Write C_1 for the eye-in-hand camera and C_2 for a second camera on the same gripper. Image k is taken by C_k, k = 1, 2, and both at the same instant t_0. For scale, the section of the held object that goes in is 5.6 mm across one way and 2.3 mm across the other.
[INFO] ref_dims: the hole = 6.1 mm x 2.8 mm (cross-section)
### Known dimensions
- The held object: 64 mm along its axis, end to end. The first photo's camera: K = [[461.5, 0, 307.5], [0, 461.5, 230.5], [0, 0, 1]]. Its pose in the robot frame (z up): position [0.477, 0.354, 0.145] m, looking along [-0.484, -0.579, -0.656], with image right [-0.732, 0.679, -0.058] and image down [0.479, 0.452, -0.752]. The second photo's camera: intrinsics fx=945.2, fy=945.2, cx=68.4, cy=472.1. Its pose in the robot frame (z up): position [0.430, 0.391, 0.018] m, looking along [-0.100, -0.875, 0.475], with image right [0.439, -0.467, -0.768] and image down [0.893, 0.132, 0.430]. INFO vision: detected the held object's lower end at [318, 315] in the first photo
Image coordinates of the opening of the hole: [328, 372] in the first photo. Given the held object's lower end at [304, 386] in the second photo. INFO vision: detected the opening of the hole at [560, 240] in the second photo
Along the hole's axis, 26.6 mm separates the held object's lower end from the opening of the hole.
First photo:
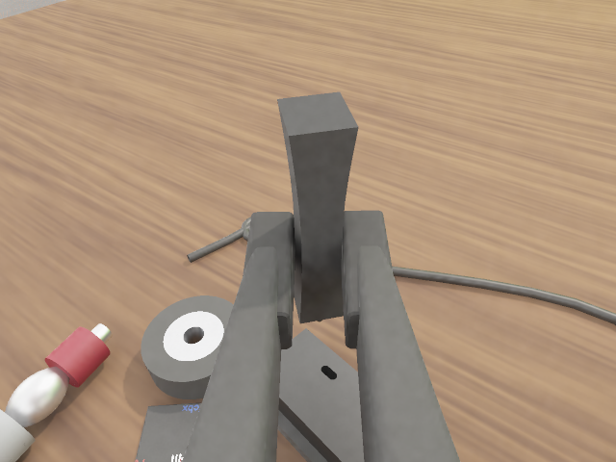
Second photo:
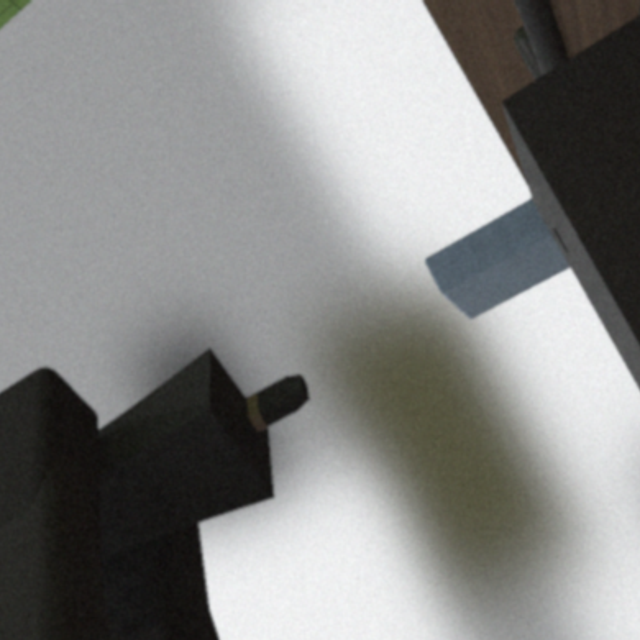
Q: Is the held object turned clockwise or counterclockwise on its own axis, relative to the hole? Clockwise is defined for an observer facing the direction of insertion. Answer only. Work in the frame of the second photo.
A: Clockwise
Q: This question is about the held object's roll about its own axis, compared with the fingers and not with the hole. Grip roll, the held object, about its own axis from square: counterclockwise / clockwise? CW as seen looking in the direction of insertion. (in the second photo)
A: Counterclockwise
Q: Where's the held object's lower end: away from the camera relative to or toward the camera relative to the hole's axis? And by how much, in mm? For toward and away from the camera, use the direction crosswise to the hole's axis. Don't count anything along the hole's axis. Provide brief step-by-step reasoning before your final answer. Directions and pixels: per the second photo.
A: The second photo: tip at [304, 386], hole at [560, 240]
The first photo: tip at [318, 315], hole at [328, 372]
Let g be the gap along the axis, d the offset away from the second photo's camera, and s the offset downward in the second photo
s ≈ 0.7 mm
In the second photo it looks 26.7 mm out along the axis: 1.0 g + 0.03 d = 26.7
In the first photo it looks 15.4 mm out along the axis: 0.53 g + 0.67 d - 0.52 s = 15.4
Solving: g = 26.6 mm, d = 2.5 mm
Answer: Away, 2.5 mm
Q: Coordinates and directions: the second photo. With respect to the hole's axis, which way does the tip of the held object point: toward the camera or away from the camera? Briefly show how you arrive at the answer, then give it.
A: If it were straight, the held object would be seen about 104° from end-on
It's seen about 100° from end-on
Its back end leans 104 - 100 = 4° toward the camera, so its tip points away from the camera
Answer: Away
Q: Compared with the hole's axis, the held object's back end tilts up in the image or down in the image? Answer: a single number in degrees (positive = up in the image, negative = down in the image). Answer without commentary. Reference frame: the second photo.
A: 0
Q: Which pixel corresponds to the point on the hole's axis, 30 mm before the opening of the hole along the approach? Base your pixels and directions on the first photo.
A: [325, 312]
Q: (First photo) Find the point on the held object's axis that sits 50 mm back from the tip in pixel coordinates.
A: [316, 171]
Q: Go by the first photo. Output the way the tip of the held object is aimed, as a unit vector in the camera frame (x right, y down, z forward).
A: [0.02, 0.72, 0.69]
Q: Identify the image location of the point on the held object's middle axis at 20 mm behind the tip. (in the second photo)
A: [146, 470]
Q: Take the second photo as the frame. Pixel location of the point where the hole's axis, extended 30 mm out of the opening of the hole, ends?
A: [267, 398]
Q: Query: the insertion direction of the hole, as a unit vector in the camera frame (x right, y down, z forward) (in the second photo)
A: [0.77, -0.43, -0.47]
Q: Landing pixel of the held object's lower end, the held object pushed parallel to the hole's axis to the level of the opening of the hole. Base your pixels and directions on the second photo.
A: [564, 247]
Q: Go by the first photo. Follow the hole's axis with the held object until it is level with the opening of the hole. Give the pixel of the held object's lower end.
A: [322, 368]
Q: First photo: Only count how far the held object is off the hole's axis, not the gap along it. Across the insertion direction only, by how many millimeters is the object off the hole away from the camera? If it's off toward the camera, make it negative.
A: +1.6 mm
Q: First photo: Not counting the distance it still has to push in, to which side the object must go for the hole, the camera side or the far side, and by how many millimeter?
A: To the camera side, 1.6 mm.
